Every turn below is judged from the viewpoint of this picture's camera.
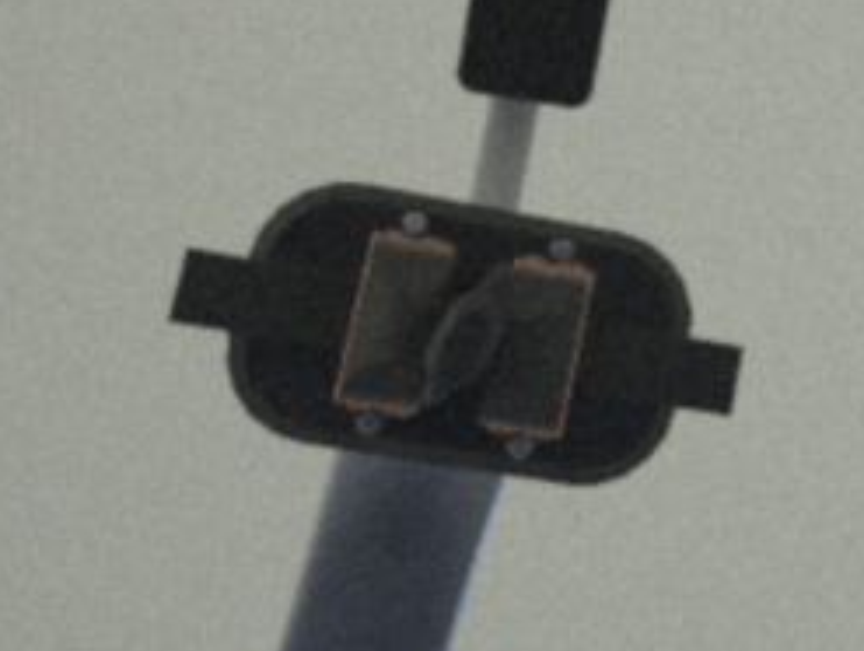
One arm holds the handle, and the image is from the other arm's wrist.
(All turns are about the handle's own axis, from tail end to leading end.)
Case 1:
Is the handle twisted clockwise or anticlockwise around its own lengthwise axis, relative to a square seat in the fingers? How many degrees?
clockwise, 17.3 deg
